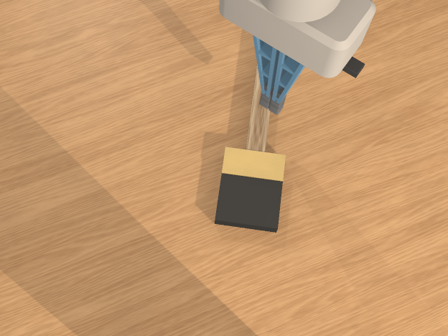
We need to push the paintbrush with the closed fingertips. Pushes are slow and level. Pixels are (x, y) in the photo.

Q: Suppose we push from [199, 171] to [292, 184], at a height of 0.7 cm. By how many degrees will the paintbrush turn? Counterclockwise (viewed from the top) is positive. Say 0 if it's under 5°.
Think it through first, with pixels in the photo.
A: In the photo, it goes mostly right.
The center of mass is at [255, 151].
The push's line passes below the center of mass.
Pushing right, below the center of mass, turns it counterclockwise.
Answer: 36
